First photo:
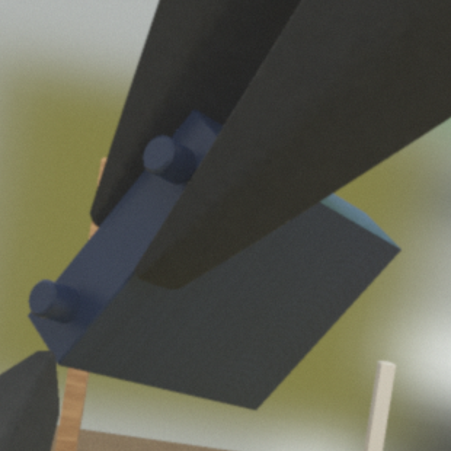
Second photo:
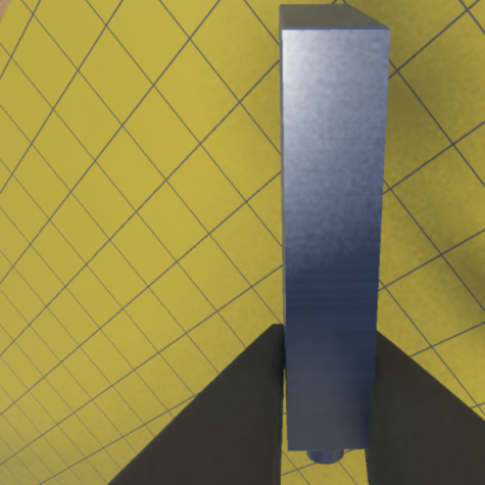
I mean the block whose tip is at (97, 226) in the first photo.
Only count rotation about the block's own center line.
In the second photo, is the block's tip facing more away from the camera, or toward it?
away
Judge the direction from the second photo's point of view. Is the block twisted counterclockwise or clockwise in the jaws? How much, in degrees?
2 degrees counterclockwise
